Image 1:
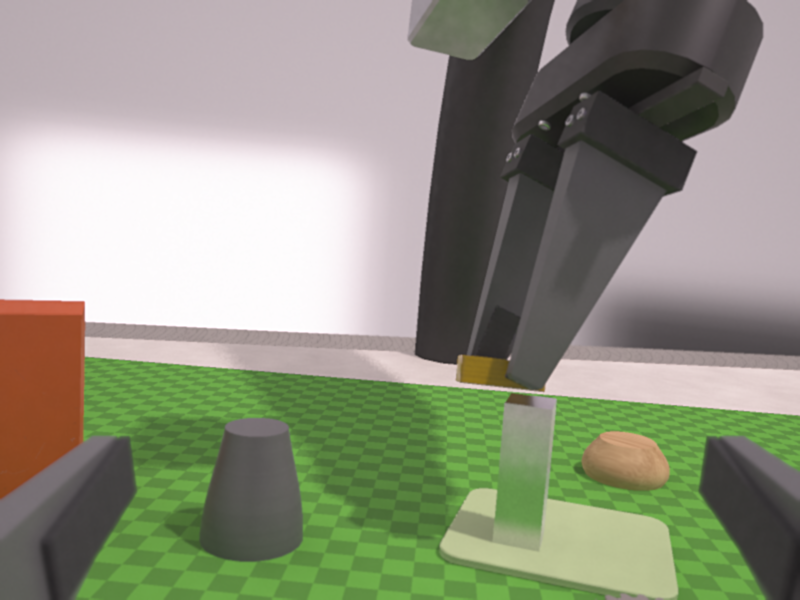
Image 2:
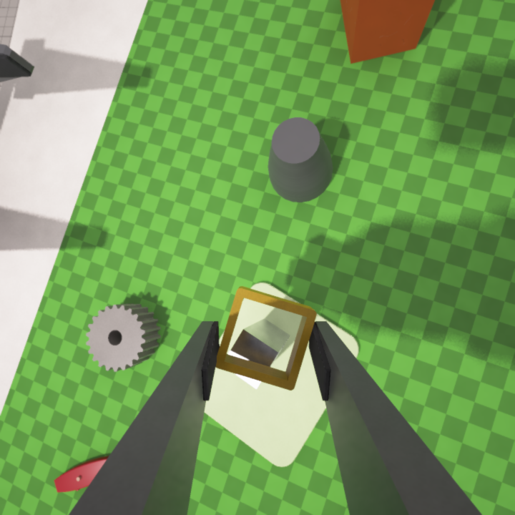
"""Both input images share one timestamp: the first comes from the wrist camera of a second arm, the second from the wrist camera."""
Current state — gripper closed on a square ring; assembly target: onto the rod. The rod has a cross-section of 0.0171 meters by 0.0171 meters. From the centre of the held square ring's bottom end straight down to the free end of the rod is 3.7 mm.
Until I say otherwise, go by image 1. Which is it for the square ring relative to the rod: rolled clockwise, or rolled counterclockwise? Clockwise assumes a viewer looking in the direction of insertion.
Counterclockwise

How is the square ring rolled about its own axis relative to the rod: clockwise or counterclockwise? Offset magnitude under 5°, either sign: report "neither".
Counterclockwise

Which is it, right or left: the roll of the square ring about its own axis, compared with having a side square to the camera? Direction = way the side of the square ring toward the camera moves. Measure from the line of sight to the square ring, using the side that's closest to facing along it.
Right

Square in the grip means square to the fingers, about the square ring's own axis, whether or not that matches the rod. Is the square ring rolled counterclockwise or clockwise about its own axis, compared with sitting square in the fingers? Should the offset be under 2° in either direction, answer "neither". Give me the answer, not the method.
Clockwise

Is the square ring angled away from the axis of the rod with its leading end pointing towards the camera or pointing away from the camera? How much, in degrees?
Towards, 11.9°

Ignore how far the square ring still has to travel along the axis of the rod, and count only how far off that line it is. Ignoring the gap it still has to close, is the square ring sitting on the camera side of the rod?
No

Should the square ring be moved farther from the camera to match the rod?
No

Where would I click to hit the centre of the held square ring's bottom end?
(497, 386)

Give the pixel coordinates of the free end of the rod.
(531, 400)

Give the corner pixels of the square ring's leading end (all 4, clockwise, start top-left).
(455, 380), (532, 389), (545, 392), (459, 382)

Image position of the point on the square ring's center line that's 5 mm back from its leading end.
(499, 372)

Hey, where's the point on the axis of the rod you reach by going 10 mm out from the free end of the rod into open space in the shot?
(533, 374)

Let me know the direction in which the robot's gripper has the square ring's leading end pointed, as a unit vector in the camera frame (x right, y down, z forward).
[-0.11, 0.99, -0.09]

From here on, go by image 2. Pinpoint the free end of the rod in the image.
(249, 358)

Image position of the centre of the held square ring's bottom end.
(265, 333)

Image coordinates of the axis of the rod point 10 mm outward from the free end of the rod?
(244, 363)

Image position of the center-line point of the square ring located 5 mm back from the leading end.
(265, 336)

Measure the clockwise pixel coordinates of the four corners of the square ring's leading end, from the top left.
(239, 285), (313, 307), (290, 381), (216, 359)

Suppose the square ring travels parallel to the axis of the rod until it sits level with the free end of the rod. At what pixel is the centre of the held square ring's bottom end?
(266, 332)

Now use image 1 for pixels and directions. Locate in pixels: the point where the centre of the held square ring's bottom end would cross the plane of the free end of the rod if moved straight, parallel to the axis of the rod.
(497, 396)
